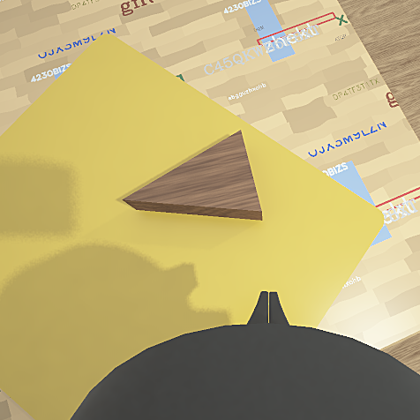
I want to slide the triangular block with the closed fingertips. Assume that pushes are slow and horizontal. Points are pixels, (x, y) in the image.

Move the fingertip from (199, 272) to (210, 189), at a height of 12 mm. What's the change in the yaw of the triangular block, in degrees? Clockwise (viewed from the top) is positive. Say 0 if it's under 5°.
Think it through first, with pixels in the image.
In the image, it goes mostly up.
The center of mass is at (211, 185).
The push's line passes through the center of mass.
Pushing up, through the center of mass, slides it with almost no turn.
Answer: 0
